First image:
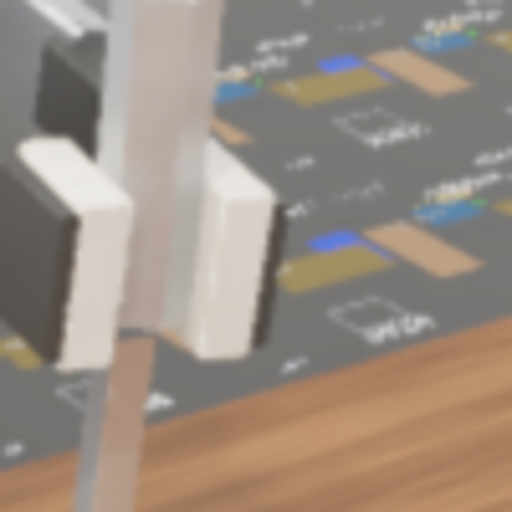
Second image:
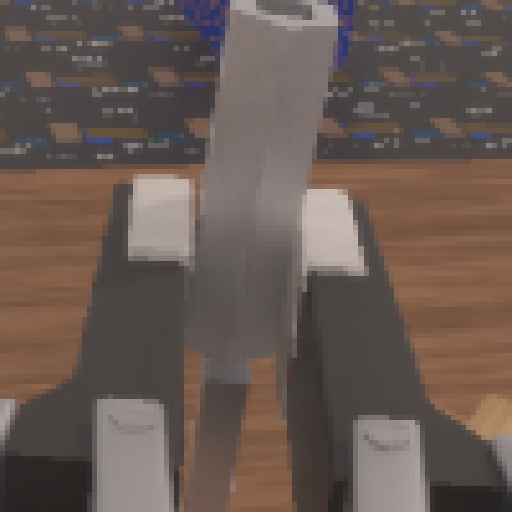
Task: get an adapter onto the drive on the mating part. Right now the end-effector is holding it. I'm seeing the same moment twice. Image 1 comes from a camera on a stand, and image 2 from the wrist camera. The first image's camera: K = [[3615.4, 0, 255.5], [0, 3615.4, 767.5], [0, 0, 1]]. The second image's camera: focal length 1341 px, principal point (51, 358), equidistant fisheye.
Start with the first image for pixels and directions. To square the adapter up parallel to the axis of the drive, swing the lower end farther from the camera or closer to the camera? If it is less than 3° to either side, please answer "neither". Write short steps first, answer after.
If it were straight, the adapter would be seen about 65° from end-on
It's seen about 64° from end-on
Its back end leans 65 - 64 = 1° closer to the camera, so its lower end points farther from the camera
Answer: neither
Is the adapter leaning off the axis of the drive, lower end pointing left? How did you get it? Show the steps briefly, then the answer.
Lower end at (138, 308)
30 mm back along its center line: (157, 100)
If it were straight, that would be at (165, 99)
The difference has a component of 7.6 px left
At about 7.73 px/mm, that's 7.6 / 7.73 = 1.0 mm
Its back end leans asin(1.0 / 30) = 2° that way, so its lower end points right
Answer: no
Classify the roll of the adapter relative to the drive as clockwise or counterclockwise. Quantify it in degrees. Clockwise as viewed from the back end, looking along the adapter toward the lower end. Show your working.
Across its lower end, its midline runs from (97, 314) to (180, 303)
Matched to the drive, that would run from (97, 314) to (180, 303)
So it's rolled about 0°
Answer: 0°
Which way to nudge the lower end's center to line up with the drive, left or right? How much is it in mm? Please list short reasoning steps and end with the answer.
Lower end at (138, 308), drive at (125, 328)
Gap along the axis ≈ 3.8 mm
Pushed straight on, it lands at (135, 334)
Its miss has a component of 10.4 px right
Scale that way ≈ 7.43 px/mm
Offset = 10.4 / 7.43 = 1.4 mm
Answer: left, 1.4 mm
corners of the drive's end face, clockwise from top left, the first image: (94, 320), (137, 316), (157, 336), (114, 340)
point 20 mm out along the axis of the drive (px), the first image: (143, 191)
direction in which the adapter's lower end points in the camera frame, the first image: [-0.10, 0.83, 0.55]
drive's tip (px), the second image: (226, 369)
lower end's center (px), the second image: (224, 338)
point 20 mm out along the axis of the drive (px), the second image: (245, 238)
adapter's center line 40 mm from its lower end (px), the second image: (276, 57)
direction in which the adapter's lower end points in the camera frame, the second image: [-0.09, 0.83, 0.56]
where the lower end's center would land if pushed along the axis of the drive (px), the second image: (221, 361)
